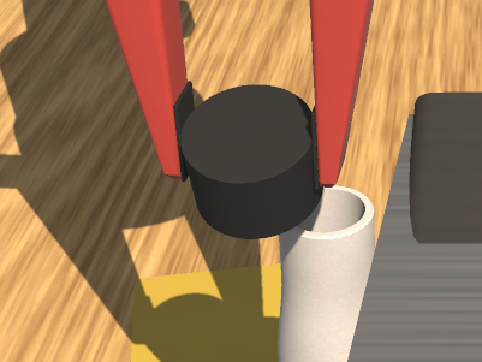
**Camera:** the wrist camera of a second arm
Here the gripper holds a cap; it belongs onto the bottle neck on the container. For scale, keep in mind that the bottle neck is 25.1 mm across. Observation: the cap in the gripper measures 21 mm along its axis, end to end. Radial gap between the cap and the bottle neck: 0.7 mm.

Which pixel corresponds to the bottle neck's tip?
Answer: (325,210)

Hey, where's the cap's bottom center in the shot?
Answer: (260,189)

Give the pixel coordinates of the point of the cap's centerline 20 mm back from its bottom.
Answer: (249,135)

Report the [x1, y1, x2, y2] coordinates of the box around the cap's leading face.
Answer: [195, 142, 323, 239]

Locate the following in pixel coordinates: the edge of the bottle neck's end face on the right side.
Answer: (371,206)

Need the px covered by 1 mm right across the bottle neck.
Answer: 3.9

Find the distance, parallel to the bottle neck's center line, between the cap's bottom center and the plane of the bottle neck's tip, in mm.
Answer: 15.2 mm

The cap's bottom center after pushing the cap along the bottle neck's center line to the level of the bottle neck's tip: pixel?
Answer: (263,240)

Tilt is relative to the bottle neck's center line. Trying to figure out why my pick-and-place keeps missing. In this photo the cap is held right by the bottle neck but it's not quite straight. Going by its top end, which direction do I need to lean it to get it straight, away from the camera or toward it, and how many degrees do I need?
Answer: Away from the camera, 17.6°

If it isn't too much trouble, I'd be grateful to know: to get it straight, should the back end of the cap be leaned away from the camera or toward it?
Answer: Away

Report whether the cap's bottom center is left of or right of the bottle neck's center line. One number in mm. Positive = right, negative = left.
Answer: -16.1

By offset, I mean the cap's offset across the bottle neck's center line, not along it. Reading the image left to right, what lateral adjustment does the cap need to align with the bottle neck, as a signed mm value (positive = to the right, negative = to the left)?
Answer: +16.1 mm

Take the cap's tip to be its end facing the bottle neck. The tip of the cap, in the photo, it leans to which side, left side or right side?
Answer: right

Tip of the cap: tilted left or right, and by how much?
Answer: Right by 4.2°

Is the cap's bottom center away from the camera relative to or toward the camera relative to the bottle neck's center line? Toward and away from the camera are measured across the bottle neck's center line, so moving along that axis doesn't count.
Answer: toward

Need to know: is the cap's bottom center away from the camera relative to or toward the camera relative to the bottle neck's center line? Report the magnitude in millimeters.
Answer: toward, 11.6 mm
